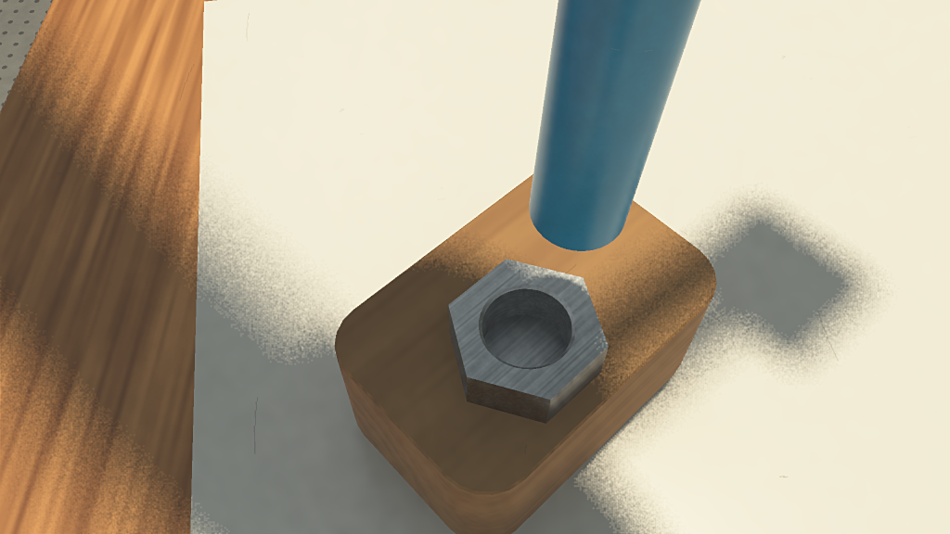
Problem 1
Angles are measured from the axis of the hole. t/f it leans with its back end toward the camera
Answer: true
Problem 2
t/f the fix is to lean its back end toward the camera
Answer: false
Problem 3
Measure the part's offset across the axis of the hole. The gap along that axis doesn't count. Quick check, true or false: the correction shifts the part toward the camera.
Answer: True
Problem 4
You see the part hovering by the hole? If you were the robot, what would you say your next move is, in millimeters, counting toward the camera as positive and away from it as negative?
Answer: +8.3 mm
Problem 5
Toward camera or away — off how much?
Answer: 8.3 mm away from the camera.
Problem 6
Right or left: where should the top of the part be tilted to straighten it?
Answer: left
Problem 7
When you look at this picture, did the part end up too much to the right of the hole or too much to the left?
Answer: right
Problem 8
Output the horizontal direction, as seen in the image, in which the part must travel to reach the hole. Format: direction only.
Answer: left
